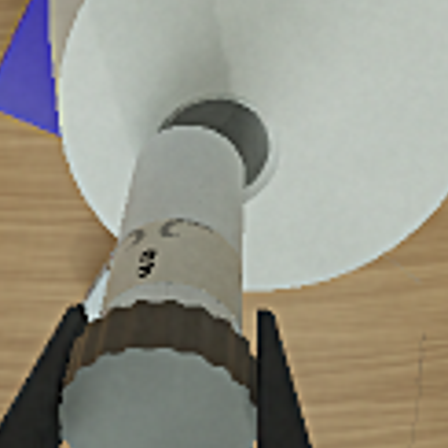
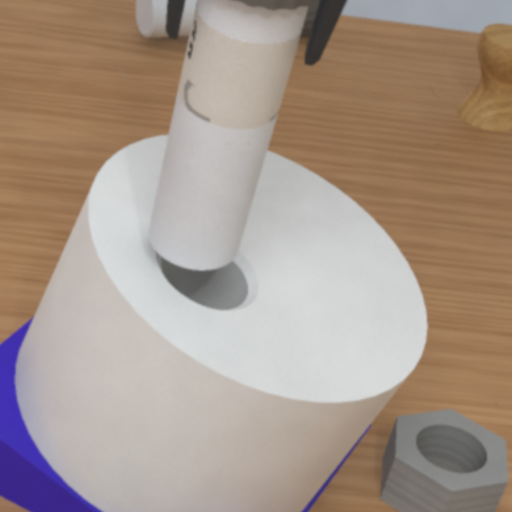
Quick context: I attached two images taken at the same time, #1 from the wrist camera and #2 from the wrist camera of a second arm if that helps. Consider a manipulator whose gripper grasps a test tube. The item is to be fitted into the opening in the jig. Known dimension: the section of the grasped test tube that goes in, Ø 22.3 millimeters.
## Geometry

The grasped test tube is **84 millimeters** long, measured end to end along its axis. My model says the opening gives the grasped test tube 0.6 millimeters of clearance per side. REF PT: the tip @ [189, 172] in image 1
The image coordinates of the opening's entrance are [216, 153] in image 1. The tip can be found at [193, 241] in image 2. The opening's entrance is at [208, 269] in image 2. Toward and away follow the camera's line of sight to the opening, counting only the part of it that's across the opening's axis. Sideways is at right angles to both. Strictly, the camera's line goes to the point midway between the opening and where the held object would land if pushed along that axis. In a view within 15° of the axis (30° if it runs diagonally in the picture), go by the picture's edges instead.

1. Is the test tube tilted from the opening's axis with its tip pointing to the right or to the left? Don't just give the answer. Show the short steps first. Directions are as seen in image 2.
Tip at [193, 241]
50 mm back along its center line: [237, 62]
If it were straight, that would be at [283, 73]
The difference has a component of 45.2 px to the left
At about 4.71 px/mm, that's 45.2 / 4.71 = 9.6 mm
Its tail end leans asin(9.6 / 50) = 11° that way, so its tip points to the right
Answer: right
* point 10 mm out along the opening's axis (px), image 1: [225, 172]
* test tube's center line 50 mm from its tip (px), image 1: [173, 301]
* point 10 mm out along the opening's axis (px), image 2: [224, 240]
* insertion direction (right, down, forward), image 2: [-0.35, 0.60, 0.72]
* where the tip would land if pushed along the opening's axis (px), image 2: [182, 261]
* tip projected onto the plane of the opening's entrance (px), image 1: [184, 158]
